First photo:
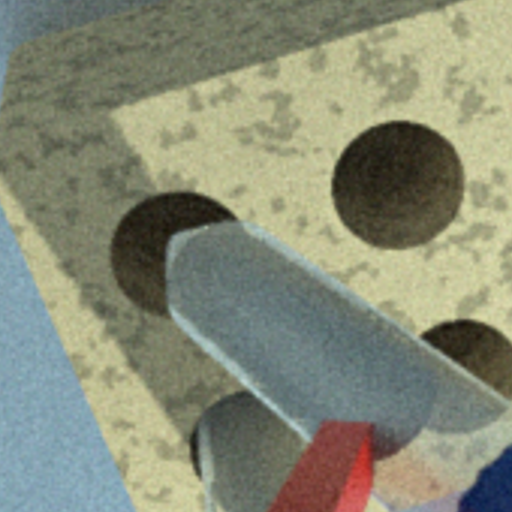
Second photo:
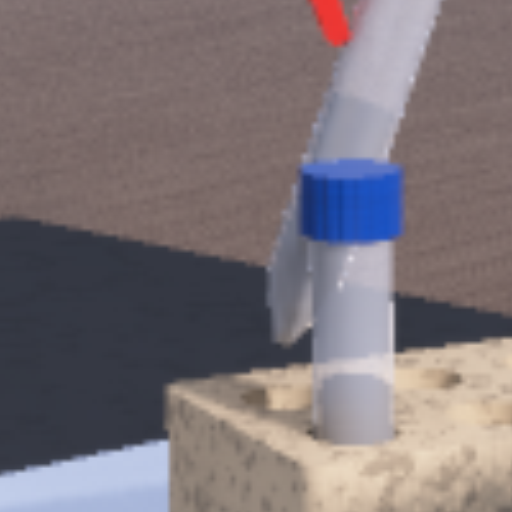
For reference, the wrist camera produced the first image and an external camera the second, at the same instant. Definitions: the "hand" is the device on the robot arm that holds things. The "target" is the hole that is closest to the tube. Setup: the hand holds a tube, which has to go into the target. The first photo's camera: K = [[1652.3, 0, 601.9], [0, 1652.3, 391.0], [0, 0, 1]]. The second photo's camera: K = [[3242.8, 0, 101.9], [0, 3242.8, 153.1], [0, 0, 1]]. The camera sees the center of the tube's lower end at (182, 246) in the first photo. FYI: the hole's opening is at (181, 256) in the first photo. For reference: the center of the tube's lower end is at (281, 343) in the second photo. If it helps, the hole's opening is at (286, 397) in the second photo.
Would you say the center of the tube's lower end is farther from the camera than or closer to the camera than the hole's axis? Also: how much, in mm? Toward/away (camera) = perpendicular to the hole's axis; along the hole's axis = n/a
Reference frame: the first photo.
closer, 5 mm

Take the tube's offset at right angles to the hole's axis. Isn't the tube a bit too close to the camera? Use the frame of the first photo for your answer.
Yes

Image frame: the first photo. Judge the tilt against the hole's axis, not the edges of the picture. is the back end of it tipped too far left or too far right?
right

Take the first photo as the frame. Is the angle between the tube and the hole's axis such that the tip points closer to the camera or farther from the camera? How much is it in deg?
closer, 2°

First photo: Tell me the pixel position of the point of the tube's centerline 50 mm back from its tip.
(394, 414)

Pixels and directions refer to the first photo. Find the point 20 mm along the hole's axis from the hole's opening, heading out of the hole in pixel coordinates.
(189, 318)

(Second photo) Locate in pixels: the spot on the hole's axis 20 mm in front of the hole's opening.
(284, 291)

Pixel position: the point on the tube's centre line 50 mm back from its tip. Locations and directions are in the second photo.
(369, 89)

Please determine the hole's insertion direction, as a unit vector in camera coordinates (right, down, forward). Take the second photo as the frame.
[0.03, 0.98, 0.18]

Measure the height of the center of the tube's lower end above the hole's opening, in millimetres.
9 mm

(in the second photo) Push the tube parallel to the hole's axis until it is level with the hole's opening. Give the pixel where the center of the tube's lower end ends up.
(282, 390)

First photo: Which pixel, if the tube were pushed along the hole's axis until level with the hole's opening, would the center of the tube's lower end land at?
(178, 221)

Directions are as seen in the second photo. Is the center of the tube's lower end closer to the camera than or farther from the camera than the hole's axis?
farther

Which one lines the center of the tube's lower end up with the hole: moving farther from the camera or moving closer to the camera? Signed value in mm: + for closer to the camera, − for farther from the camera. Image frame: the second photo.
4
